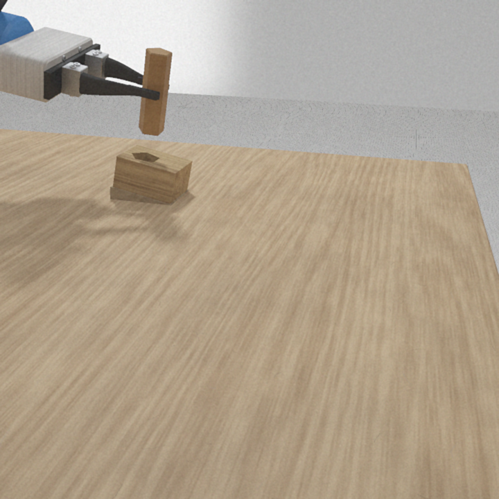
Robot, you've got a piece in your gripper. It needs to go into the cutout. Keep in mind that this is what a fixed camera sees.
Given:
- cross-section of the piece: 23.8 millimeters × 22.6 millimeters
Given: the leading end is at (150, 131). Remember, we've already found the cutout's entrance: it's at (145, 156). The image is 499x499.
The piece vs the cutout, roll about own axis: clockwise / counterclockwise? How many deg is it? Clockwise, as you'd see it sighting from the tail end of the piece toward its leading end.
counterclockwise, 3 deg

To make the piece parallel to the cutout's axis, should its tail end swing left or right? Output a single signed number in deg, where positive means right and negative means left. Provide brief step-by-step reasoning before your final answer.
Leading end at (150, 131)
50 mm back along its center line: (156, 79)
If it were straight, that would be at (158, 78)
The difference has a component of 2.3 px left
At about 1.13 px/mm, that's 2.3 / 1.13 = 2.0 mm
Its tail end leans asin(2.0 / 50) = 2° that way, so its leading end points right
=> 2

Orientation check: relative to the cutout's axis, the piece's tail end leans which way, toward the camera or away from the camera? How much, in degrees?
toward, 7 deg

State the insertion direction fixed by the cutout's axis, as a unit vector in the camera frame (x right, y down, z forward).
[-0.21, 0.88, 0.42]

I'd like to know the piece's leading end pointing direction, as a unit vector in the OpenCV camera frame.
[-0.18, 0.83, 0.53]

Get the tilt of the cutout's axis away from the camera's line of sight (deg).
71 deg

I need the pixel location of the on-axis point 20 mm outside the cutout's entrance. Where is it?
(148, 136)

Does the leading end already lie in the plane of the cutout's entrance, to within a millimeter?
no

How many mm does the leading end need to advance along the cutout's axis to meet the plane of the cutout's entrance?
24.5 mm

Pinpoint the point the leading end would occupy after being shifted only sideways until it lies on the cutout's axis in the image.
(149, 132)

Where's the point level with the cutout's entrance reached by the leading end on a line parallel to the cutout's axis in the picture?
(147, 155)
